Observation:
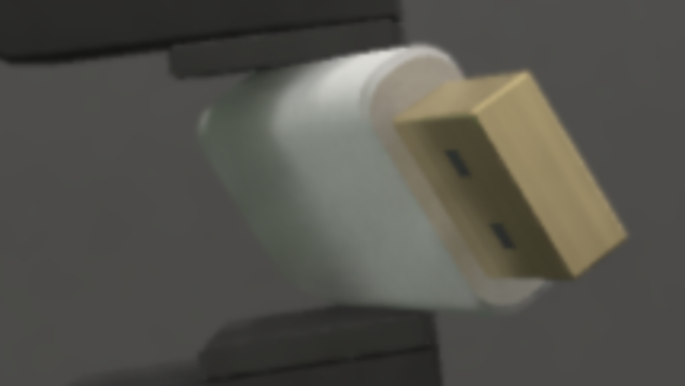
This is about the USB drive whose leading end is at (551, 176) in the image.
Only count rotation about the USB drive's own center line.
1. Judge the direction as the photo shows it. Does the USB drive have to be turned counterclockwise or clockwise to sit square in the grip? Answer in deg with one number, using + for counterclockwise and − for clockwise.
-26
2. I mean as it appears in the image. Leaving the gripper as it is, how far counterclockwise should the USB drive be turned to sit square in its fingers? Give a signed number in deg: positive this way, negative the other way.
-26
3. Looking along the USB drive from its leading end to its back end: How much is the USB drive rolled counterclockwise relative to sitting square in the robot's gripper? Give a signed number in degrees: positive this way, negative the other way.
+26
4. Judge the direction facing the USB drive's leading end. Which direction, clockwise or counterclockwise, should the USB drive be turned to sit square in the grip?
clockwise
